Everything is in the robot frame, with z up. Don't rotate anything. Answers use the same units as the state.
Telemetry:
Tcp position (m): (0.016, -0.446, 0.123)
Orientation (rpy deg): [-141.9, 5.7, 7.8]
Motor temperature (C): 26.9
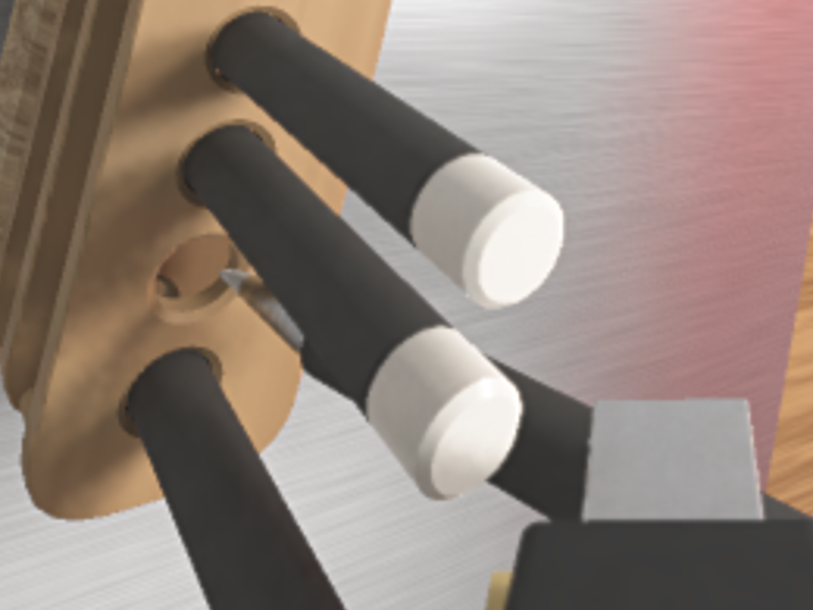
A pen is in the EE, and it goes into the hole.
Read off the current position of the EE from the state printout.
(0.016, -0.446, 0.123)
